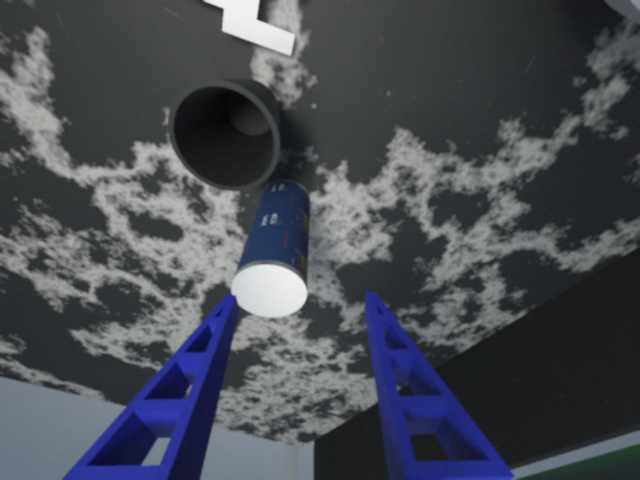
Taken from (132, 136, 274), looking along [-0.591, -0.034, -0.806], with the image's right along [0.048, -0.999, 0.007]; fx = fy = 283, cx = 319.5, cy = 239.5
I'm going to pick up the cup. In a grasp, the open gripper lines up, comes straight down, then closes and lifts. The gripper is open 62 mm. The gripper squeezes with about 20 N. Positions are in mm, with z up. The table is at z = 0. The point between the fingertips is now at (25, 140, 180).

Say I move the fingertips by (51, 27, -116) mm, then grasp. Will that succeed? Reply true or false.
true

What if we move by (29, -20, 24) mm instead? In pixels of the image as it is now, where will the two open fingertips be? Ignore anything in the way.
(268, 299) and (439, 296)

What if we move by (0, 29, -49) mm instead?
(208, 240) and (307, 238)

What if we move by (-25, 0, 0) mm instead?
(243, 333) and (358, 332)

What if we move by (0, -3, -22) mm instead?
(252, 272) and (364, 270)

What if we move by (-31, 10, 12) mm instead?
(221, 359) and (340, 357)

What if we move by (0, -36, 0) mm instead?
(311, 304) and (437, 302)

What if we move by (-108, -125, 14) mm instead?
(435, 429) and (525, 428)

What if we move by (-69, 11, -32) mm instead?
(244, 332) and (330, 330)
